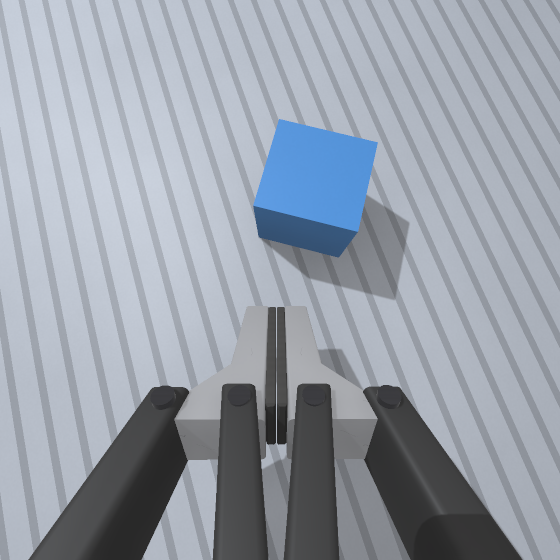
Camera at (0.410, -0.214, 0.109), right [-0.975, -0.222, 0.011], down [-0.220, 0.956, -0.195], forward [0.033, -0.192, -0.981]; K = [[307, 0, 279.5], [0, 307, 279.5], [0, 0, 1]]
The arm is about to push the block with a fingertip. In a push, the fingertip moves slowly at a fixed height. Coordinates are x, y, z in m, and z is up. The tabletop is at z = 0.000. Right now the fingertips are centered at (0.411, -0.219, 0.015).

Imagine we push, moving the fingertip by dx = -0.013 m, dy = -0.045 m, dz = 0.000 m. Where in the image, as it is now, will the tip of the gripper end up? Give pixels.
(344, 202)

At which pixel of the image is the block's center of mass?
(311, 195)

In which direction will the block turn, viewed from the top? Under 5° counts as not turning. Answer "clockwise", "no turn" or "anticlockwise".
anticlockwise
